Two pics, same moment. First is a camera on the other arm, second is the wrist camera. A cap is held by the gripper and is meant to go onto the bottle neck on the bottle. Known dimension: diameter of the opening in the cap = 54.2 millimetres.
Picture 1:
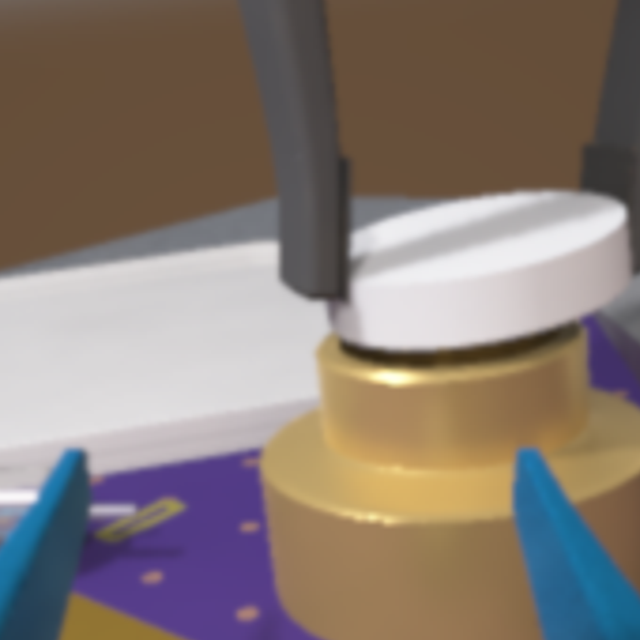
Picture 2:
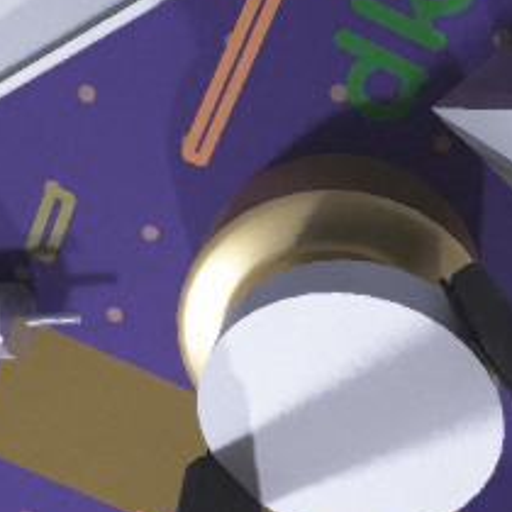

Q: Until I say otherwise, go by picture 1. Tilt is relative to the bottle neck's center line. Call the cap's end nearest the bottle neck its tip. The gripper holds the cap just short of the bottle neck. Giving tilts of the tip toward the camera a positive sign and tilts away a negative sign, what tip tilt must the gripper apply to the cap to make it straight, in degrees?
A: +3°
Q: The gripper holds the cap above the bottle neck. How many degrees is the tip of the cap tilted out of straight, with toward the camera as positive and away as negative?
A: -3°
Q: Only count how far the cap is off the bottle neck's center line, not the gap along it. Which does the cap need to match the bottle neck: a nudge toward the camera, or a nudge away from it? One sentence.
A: It needs a nudge toward the camera.
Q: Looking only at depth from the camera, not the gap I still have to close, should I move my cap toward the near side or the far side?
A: Toward the near side.
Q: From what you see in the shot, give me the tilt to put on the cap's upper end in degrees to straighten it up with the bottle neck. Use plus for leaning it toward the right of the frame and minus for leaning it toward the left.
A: 5°
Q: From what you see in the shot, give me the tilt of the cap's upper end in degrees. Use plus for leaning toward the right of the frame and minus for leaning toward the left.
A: -5°
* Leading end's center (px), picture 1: (476,295)
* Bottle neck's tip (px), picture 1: (448,334)
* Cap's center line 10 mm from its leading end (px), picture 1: (469,245)
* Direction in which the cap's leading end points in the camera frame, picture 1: [0.20, 0.90, 0.38]
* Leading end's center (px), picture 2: (351,383)
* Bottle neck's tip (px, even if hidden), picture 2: (329,393)
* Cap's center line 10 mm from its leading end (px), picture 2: (346,416)
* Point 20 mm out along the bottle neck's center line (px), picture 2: (325,455)
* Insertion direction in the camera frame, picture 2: [0.09, -0.35, 0.93]
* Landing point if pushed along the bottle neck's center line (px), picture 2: (351,366)
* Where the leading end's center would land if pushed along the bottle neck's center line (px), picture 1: (478,324)
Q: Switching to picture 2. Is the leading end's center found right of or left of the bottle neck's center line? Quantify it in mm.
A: Right, 4 mm
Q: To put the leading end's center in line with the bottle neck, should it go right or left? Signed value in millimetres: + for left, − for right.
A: +4
